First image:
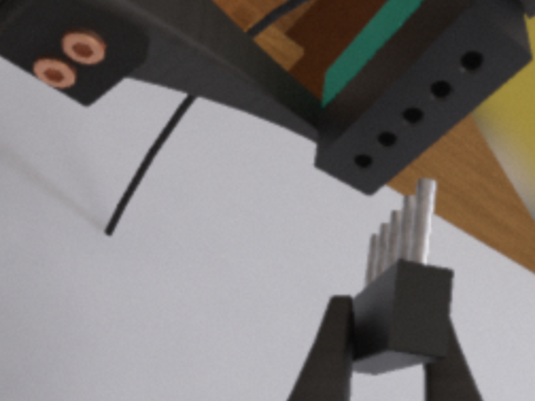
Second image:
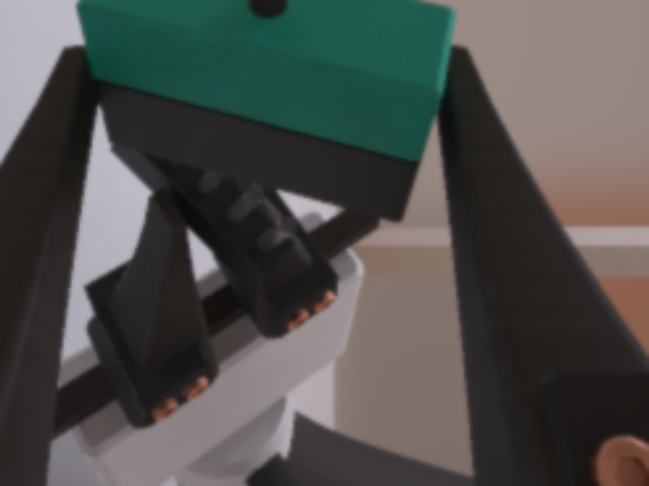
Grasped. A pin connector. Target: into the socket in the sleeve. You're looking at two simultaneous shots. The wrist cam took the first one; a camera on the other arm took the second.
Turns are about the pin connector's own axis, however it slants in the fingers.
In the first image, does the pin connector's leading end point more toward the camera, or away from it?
away

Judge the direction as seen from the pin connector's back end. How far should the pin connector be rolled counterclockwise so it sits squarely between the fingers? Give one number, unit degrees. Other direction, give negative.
17.4
